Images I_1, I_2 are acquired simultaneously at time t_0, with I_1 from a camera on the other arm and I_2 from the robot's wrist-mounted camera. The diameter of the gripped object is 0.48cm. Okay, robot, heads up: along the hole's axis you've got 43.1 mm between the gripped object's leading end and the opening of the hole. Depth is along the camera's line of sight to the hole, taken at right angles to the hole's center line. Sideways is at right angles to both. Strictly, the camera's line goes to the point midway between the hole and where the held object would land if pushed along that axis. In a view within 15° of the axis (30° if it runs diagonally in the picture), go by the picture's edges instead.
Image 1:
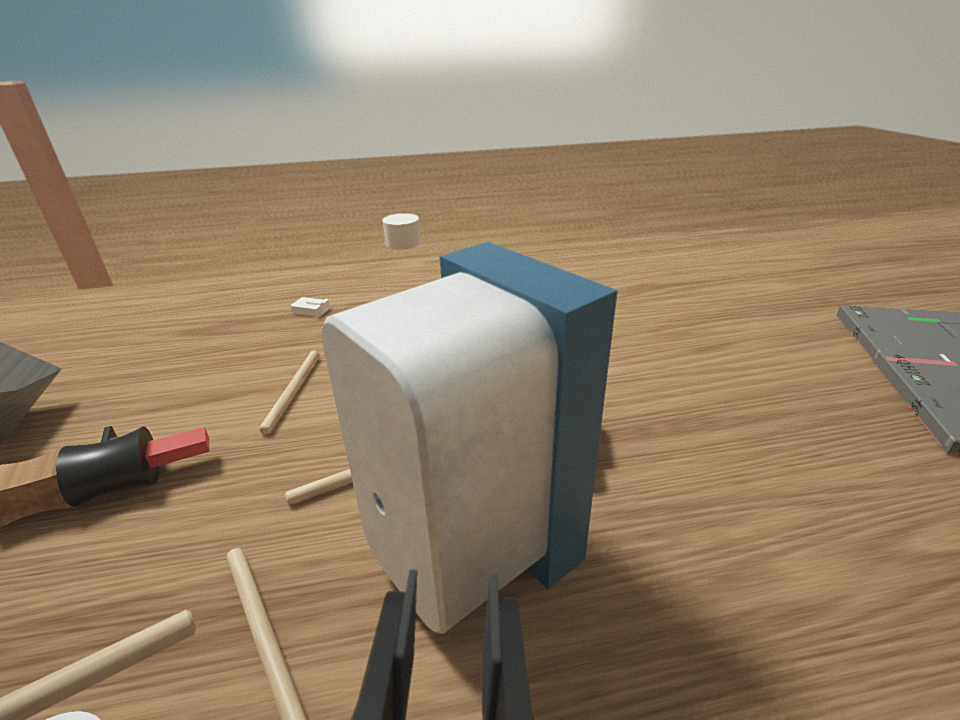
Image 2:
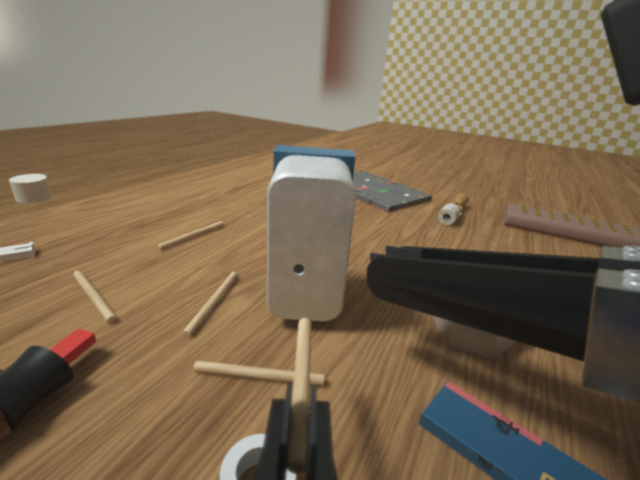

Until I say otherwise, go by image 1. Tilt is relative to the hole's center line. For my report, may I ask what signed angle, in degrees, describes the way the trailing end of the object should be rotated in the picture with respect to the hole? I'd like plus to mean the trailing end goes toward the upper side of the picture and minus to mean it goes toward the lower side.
-5°
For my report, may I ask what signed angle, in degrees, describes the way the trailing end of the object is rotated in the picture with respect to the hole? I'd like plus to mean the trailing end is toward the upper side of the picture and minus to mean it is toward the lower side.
+5°
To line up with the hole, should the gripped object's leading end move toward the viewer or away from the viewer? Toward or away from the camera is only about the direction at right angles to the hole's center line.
away
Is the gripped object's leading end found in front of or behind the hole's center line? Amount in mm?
in front, 5.1 mm
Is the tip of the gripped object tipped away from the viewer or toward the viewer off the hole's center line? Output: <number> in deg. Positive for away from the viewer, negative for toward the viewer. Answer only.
6
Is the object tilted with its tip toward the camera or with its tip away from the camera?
It's tilted 6° with its tip away from the camera.
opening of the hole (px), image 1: x=378, y=503
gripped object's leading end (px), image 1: x=193, y=620
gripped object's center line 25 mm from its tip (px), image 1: x=25, y=702
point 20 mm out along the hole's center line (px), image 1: x=300, y=547
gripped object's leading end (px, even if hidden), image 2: x=305, y=322
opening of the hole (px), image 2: x=298, y=269
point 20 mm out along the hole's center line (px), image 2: x=296, y=292
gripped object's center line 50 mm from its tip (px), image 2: x=299, y=431
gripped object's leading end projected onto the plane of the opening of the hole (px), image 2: x=309, y=265
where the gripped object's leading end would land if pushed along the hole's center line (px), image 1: x=387, y=507
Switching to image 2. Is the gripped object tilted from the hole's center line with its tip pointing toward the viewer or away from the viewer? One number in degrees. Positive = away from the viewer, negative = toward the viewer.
8
